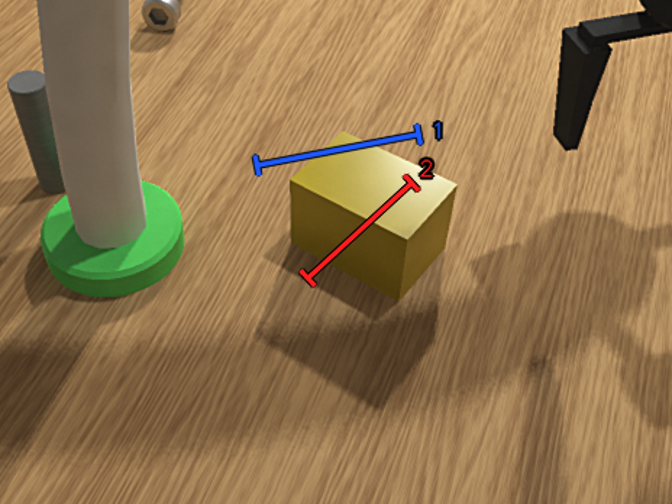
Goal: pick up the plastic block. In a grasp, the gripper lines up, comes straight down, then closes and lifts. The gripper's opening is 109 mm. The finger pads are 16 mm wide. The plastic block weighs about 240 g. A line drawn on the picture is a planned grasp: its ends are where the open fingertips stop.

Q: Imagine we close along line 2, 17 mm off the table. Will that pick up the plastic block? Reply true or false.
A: true
